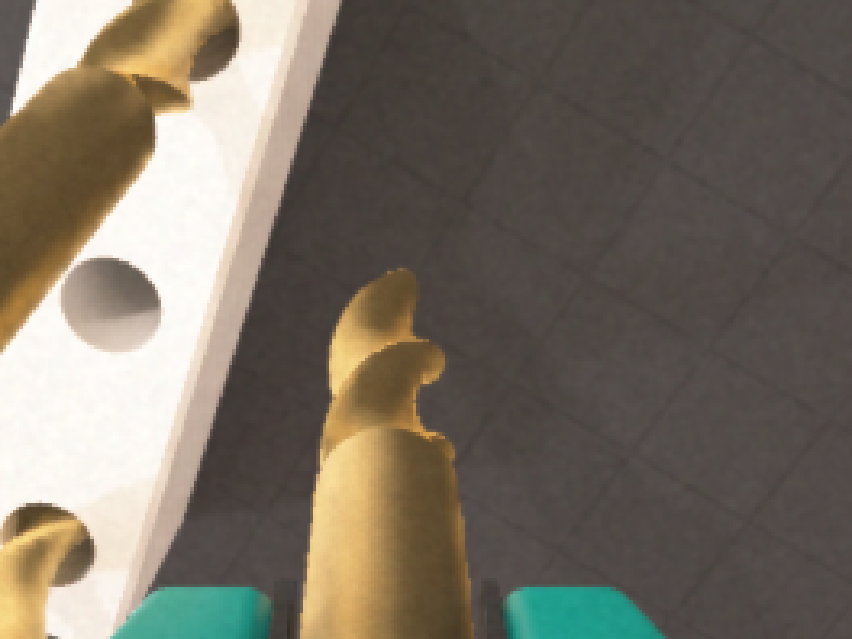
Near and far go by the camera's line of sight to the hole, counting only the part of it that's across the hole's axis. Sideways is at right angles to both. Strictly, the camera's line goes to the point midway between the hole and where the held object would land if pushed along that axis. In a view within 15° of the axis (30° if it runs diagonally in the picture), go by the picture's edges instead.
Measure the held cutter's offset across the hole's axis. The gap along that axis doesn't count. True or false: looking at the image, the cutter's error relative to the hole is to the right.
True
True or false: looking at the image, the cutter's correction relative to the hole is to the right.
False
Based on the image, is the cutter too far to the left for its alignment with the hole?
No
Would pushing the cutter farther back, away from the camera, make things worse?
No
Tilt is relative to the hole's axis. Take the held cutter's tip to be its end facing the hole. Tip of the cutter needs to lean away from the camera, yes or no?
No
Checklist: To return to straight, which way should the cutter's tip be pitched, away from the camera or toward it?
The tip should be pitched 14° toward the camera.
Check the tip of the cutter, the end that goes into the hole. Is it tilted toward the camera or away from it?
Away from it
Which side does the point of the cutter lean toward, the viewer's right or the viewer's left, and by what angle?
The viewer's left, 3°
